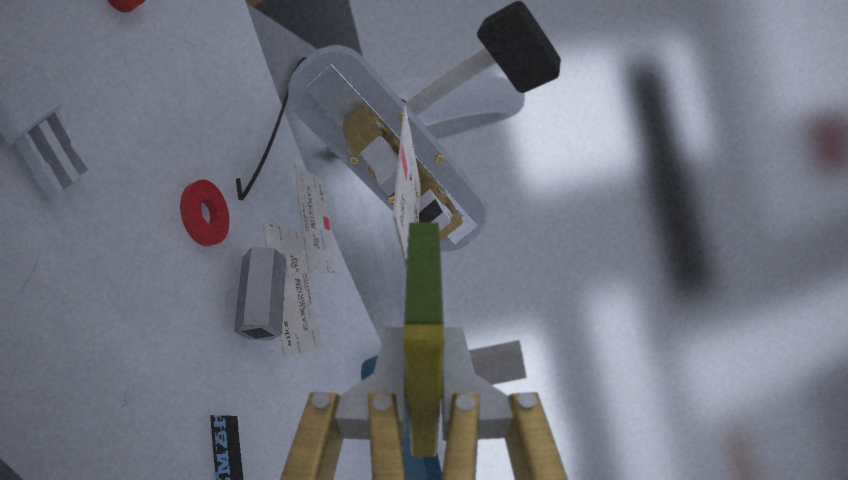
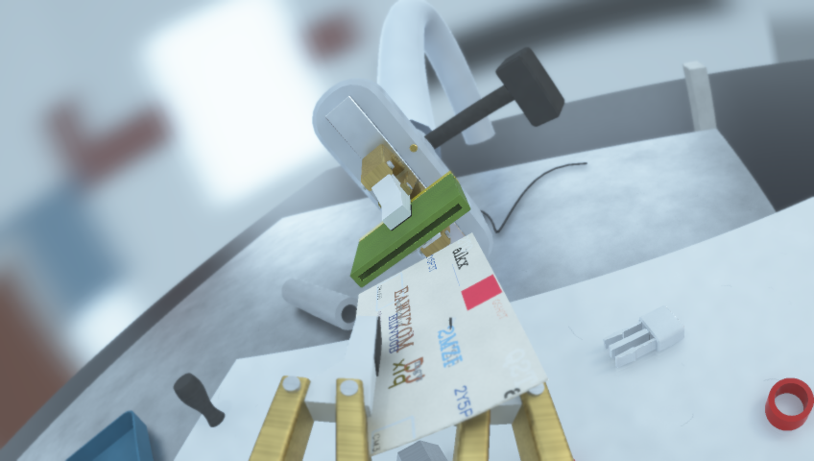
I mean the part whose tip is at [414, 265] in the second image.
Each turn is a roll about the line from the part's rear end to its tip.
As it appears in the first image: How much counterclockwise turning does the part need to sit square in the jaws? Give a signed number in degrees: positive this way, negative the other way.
30
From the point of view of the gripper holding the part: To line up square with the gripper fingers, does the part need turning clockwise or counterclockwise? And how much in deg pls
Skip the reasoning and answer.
Clockwise, 30°
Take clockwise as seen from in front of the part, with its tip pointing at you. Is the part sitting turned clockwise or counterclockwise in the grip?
Clockwise
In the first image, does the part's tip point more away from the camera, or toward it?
Toward
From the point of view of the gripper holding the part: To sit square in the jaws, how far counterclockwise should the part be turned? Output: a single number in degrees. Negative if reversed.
-30
